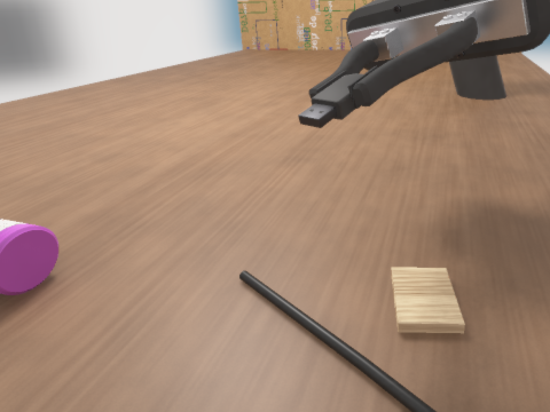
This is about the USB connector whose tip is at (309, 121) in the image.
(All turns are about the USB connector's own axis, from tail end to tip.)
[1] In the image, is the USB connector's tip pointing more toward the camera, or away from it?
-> toward

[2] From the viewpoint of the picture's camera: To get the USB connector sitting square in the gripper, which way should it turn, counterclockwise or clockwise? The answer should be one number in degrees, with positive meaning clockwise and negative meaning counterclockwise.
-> -11

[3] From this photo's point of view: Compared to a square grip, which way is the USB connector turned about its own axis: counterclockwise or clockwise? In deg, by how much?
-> 11 degrees clockwise
